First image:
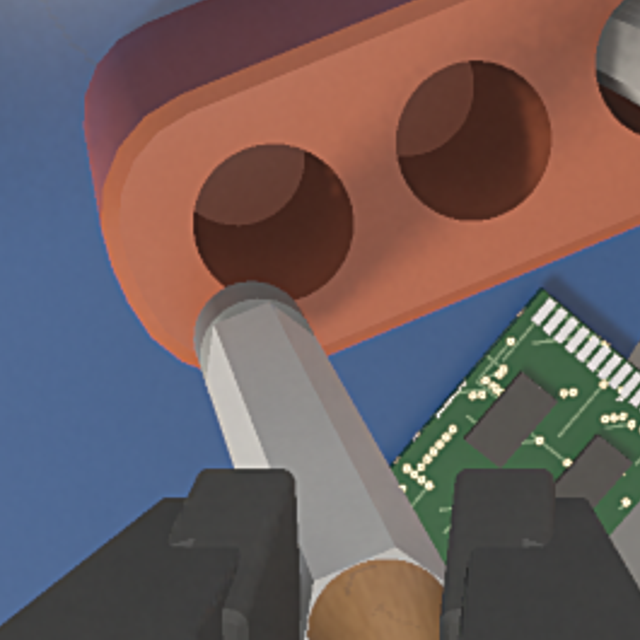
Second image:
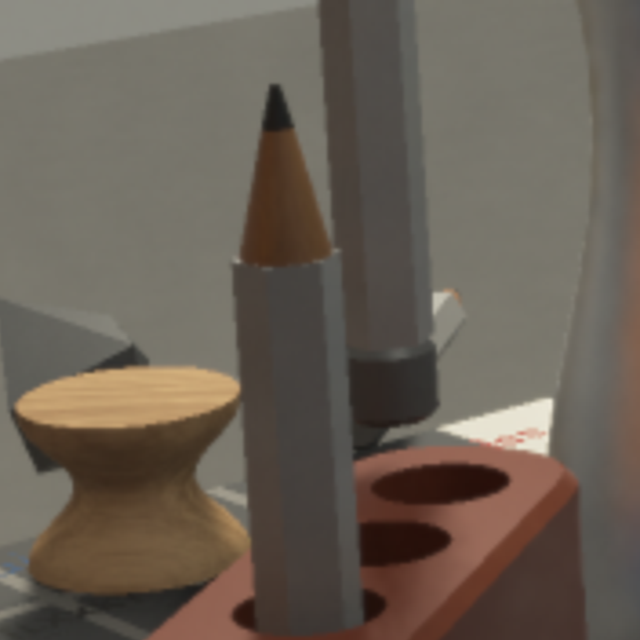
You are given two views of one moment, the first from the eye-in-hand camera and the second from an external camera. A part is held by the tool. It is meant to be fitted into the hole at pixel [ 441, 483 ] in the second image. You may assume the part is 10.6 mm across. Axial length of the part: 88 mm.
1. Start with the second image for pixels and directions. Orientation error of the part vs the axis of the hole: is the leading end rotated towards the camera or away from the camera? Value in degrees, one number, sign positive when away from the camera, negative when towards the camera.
+1
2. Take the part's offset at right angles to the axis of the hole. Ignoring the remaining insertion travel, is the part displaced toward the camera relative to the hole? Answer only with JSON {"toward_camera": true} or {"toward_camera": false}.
{"toward_camera": false}
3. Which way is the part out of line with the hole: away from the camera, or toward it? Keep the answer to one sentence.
It is out of line away from the camera.
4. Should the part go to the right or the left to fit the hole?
It should go to the right.
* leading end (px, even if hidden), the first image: (249, 334)
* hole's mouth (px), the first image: (274, 224)
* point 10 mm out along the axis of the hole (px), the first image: (286, 247)
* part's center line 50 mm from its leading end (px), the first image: (328, 510)
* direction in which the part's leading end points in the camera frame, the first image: [-0.24, -0.35, 0.90]
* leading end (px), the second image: (391, 416)
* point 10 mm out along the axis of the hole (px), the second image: (435, 393)
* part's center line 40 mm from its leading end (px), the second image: (370, 58)
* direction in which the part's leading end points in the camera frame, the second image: [0.05, 0.98, 0.17]
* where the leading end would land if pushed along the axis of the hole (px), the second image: (394, 464)
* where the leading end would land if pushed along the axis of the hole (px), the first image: (244, 320)
